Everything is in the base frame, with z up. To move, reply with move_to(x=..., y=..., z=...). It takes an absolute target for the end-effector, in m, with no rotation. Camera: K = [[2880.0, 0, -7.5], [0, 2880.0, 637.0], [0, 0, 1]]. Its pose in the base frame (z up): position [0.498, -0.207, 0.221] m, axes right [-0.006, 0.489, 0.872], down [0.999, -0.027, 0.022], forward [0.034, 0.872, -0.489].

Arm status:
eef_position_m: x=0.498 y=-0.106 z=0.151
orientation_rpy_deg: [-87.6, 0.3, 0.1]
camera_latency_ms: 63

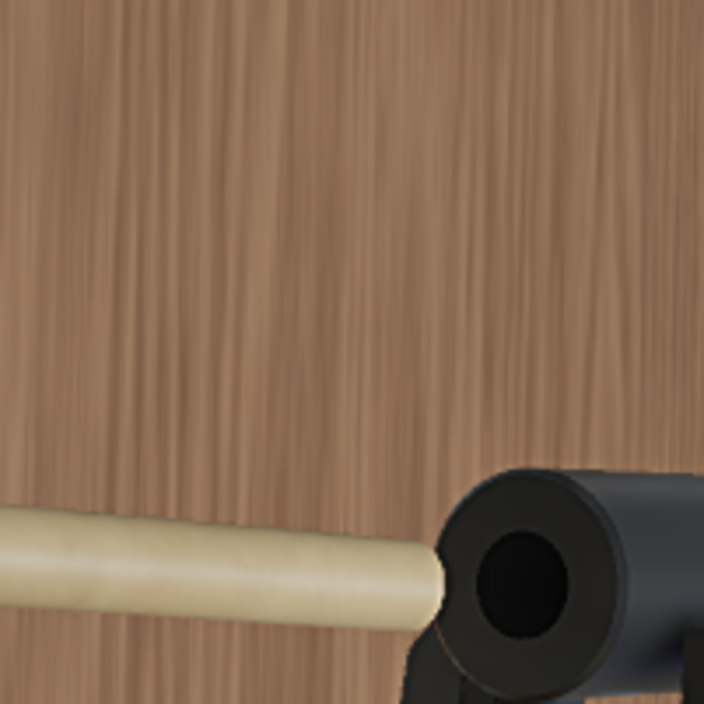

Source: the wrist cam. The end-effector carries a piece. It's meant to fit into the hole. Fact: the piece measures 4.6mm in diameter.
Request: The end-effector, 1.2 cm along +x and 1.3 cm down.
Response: move_to(x=0.510, y=-0.106, z=0.138)
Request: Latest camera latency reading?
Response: 63 ms
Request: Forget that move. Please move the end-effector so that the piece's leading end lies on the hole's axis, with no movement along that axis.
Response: move_to(x=0.498, y=-0.106, z=0.150)
